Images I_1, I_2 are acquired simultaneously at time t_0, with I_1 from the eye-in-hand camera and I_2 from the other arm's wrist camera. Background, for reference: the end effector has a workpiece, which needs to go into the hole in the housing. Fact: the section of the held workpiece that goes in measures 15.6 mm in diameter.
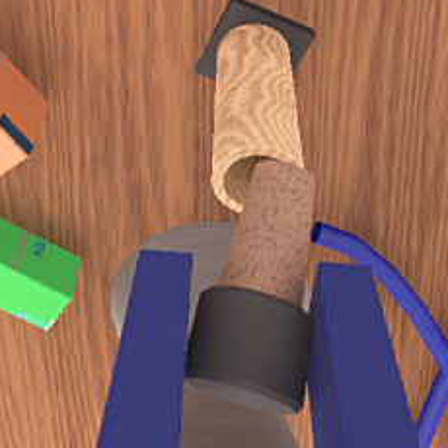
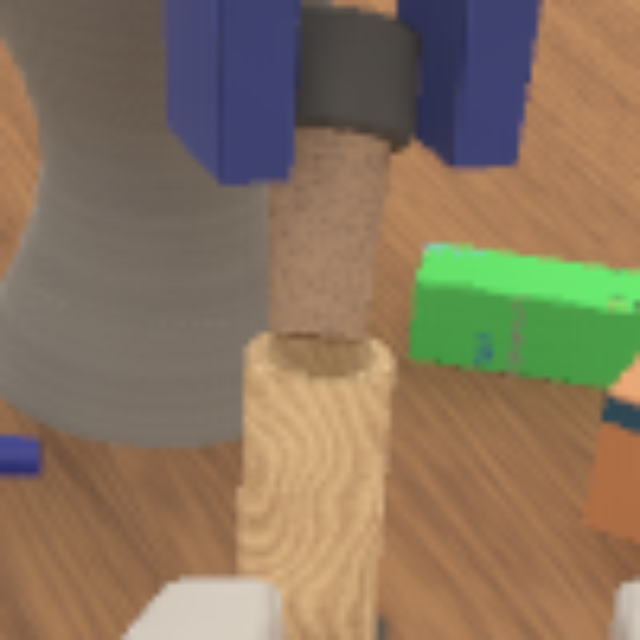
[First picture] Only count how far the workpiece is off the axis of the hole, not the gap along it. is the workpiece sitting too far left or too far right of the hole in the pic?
too far right
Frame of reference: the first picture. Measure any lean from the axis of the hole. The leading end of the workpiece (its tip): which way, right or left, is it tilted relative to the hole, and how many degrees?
Right, 15°
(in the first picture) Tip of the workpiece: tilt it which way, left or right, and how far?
15° to the left
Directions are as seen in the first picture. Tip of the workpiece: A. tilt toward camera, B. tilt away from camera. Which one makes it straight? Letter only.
B
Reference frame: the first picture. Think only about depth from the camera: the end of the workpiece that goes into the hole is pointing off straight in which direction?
Toward the camera
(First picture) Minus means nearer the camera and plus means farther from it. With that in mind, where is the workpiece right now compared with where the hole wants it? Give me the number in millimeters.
-9 mm
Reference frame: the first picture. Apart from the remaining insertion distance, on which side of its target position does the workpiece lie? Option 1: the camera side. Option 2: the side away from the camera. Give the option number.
1
